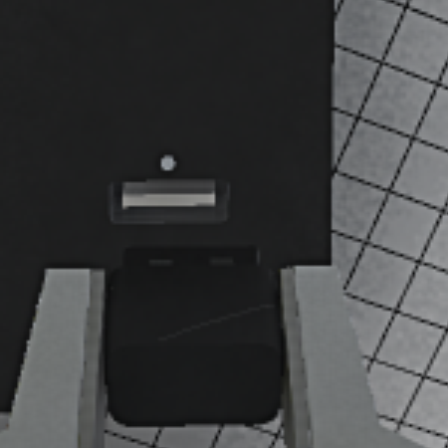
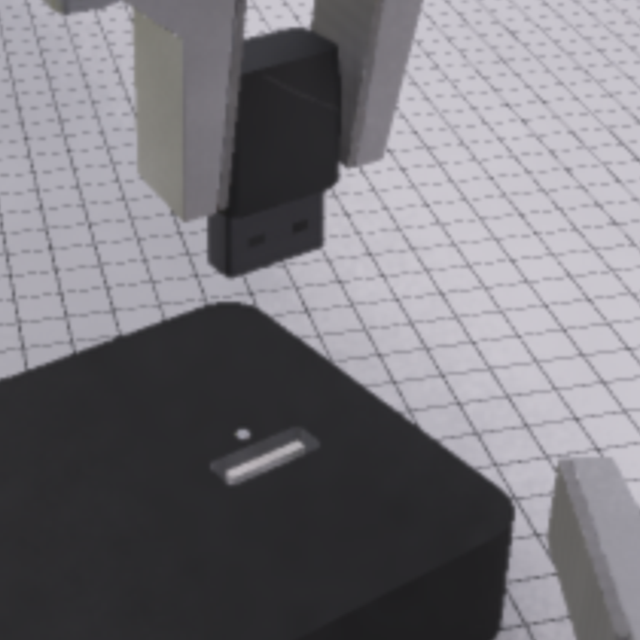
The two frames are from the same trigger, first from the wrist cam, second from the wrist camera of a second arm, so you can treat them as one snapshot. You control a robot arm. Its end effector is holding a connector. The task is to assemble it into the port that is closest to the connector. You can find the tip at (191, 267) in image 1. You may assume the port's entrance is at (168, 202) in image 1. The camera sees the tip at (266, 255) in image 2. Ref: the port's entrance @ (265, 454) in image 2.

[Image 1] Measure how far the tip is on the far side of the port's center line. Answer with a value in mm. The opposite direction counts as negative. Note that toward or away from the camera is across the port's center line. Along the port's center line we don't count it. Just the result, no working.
-4.0

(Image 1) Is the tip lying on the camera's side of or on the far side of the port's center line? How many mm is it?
4.0 mm to the camera's side

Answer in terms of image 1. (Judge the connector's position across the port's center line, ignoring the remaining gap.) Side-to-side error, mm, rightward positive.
3.1 mm

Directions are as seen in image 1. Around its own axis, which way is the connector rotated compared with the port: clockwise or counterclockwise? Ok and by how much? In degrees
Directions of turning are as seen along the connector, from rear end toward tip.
1° clockwise

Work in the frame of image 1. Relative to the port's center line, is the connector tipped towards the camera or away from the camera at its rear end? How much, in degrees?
0°

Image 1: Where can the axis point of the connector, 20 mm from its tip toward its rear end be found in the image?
(193, 341)

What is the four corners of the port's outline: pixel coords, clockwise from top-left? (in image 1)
(108, 182), (228, 179), (228, 221), (110, 224)

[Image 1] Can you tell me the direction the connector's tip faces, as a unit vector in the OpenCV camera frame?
[-0.04, -0.39, 0.92]

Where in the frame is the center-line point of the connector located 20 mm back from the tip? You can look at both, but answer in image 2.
(266, 123)

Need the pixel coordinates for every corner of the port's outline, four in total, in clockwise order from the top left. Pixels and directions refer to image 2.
(206, 464), (298, 425), (323, 445), (230, 486)

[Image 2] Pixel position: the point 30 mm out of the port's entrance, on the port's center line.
(263, 284)

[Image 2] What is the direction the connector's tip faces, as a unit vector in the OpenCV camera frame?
[0.00, 0.81, 0.59]

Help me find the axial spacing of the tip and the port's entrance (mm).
31.9

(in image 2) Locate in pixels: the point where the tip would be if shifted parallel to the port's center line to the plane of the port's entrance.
(268, 435)

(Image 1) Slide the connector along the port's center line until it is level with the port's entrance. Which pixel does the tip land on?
(190, 176)

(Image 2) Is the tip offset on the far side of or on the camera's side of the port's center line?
far side

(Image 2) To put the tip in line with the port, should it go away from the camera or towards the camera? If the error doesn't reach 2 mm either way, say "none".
towards
